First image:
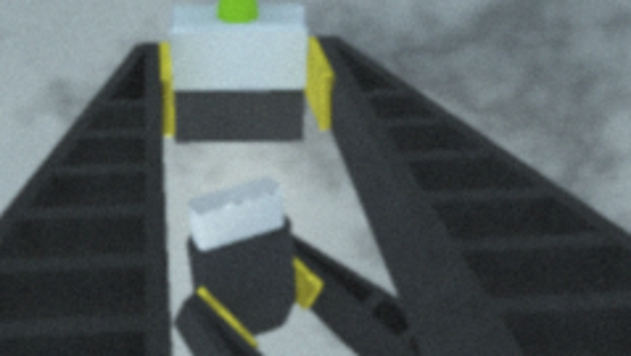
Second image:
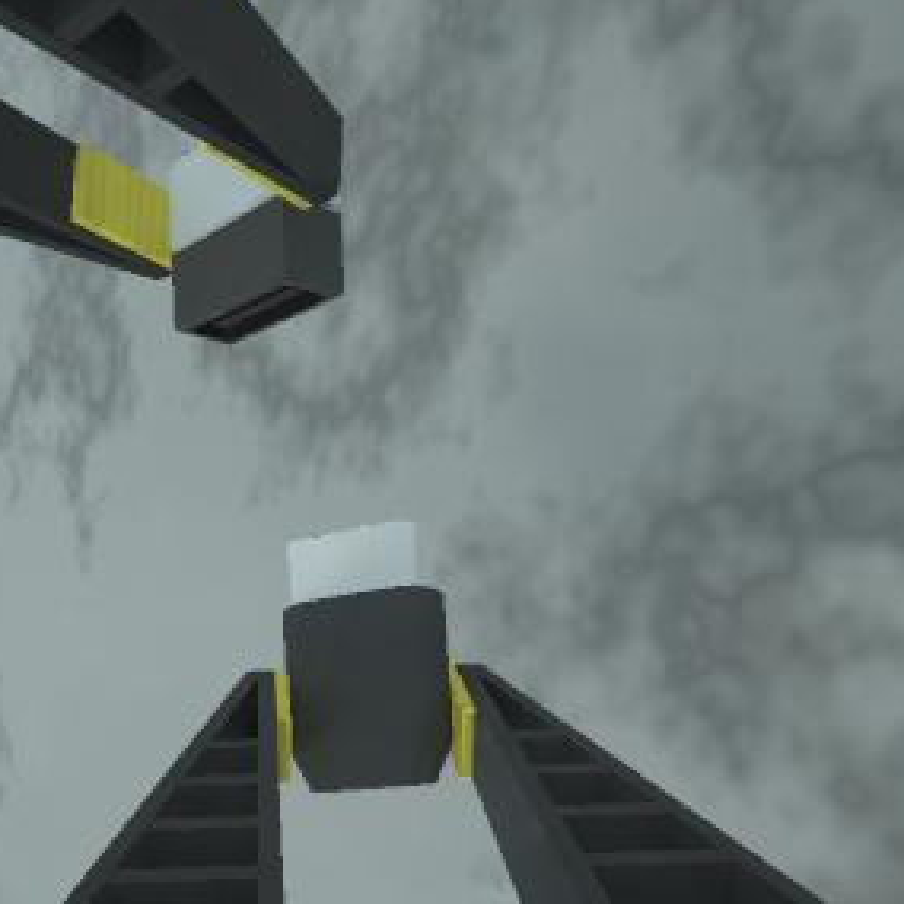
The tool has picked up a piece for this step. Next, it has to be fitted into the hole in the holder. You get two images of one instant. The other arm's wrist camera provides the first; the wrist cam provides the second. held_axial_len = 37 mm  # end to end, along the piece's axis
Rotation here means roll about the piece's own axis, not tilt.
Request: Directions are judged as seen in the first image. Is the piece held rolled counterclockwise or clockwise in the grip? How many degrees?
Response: 29 degrees clockwise

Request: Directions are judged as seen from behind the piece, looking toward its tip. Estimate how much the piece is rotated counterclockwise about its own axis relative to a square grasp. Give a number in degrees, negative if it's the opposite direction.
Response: 29

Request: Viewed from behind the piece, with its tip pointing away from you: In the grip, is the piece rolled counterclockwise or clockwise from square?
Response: Counterclockwise

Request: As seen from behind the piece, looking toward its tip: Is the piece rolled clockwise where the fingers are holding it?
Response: No
